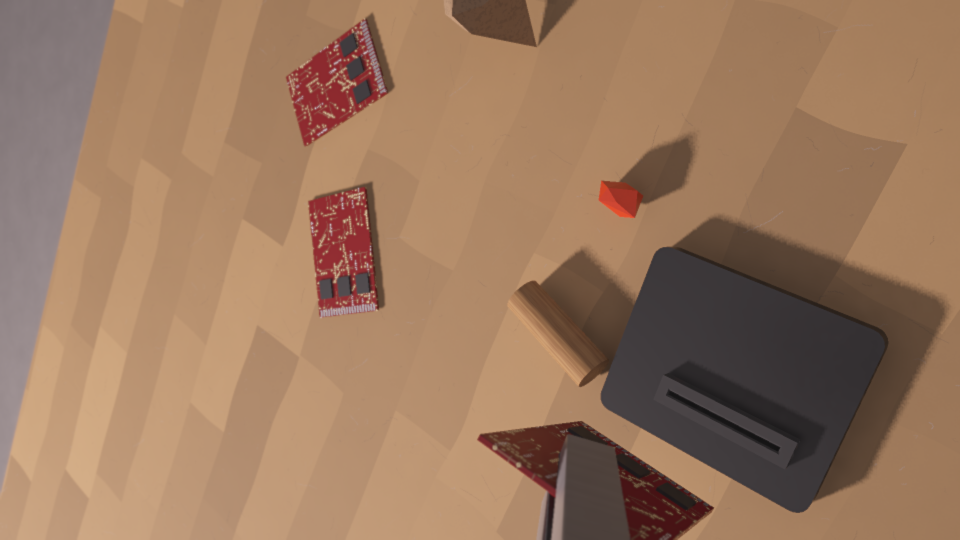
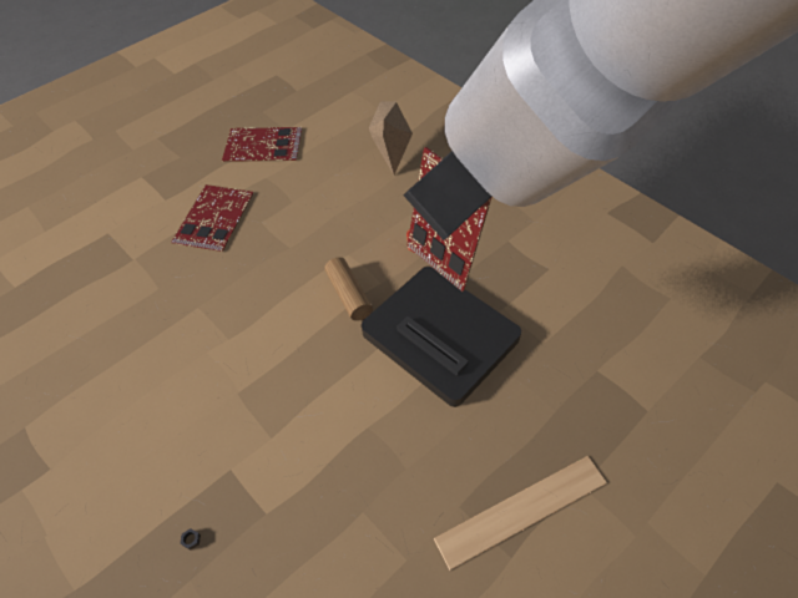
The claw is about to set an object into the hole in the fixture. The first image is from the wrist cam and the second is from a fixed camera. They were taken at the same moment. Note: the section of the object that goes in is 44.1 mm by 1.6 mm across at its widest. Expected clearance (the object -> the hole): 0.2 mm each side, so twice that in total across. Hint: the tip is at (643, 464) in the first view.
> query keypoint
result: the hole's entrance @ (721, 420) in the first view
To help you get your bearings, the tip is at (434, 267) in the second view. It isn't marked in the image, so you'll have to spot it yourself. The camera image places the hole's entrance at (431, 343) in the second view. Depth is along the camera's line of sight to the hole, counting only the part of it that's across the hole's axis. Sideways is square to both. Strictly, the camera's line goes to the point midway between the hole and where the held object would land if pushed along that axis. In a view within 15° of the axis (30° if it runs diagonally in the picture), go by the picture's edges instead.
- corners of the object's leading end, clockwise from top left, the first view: (582, 421), (713, 506), (710, 511), (580, 425)
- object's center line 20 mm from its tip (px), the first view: (623, 471)
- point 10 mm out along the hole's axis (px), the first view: (713, 425)
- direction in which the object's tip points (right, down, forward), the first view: [0.46, 0.13, 0.88]
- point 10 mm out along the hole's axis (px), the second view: (431, 335)
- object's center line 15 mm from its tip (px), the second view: (439, 248)
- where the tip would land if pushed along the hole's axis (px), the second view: (434, 341)
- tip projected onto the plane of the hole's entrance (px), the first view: (724, 415)
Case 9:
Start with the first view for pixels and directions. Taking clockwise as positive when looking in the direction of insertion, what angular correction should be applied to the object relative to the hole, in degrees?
-4°
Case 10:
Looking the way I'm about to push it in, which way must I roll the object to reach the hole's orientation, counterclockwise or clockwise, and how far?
Counterclockwise, 4°.
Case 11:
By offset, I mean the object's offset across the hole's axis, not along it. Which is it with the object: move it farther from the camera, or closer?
Move it farther from the camera, 2.0 mm.
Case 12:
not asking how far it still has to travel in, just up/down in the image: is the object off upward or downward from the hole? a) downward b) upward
b
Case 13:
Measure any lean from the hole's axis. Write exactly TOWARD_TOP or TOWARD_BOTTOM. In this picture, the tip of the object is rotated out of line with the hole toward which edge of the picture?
TOWARD_BOTTOM
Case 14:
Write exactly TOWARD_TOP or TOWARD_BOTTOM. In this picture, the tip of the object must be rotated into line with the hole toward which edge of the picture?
TOWARD_TOP
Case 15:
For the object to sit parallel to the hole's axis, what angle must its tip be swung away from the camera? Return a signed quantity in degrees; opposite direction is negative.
-10
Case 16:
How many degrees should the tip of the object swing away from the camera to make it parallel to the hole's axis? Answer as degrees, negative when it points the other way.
-10
